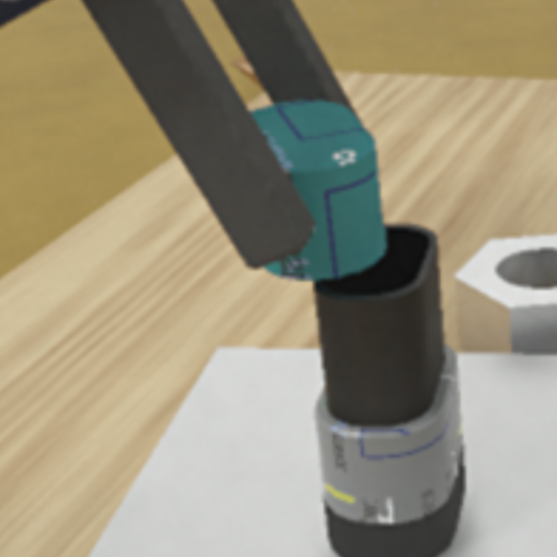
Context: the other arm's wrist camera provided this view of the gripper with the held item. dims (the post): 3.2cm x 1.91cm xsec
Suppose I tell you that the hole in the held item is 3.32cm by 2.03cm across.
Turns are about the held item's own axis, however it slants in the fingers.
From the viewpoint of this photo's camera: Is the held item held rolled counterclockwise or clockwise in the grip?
Counterclockwise

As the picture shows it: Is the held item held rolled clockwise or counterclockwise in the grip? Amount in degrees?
Counterclockwise, 28°
